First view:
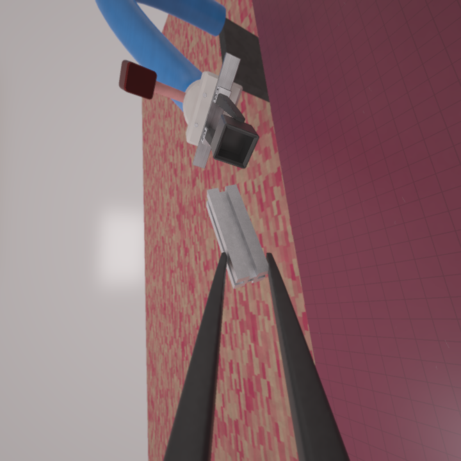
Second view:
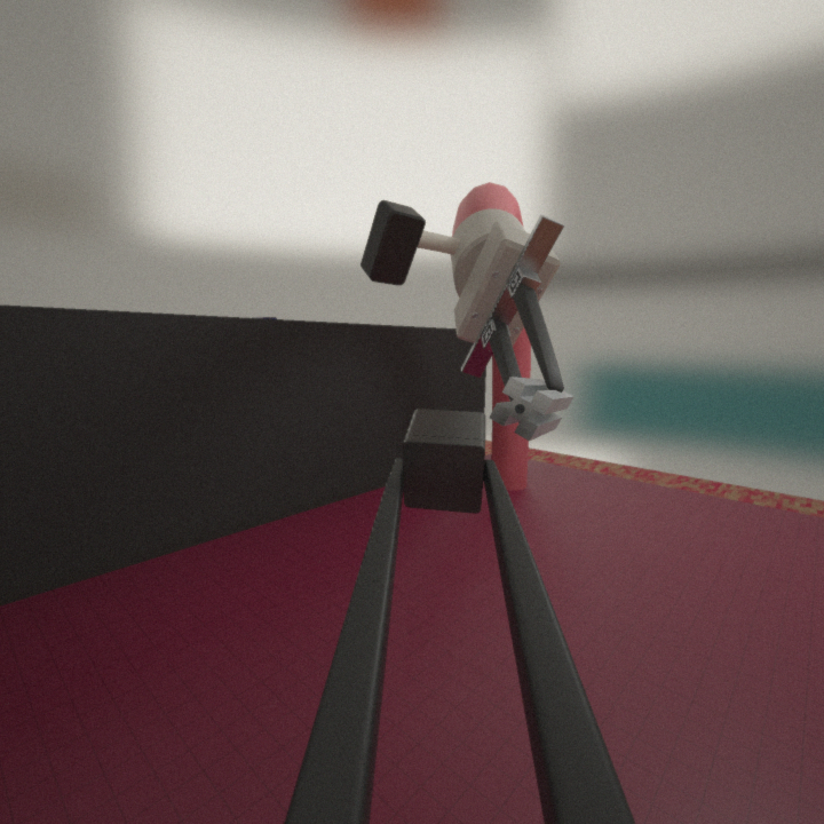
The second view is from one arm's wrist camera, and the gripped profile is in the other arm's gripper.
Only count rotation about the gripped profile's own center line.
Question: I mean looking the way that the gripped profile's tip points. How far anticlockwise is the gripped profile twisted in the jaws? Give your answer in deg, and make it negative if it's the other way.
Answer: -8
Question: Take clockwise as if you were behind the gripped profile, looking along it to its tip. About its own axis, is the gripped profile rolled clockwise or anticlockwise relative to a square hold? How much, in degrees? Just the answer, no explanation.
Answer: clockwise, 8°
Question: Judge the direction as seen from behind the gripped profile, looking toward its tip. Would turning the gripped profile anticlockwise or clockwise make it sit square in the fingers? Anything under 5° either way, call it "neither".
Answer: anticlockwise
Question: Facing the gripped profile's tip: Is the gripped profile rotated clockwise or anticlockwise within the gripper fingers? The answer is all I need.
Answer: anticlockwise
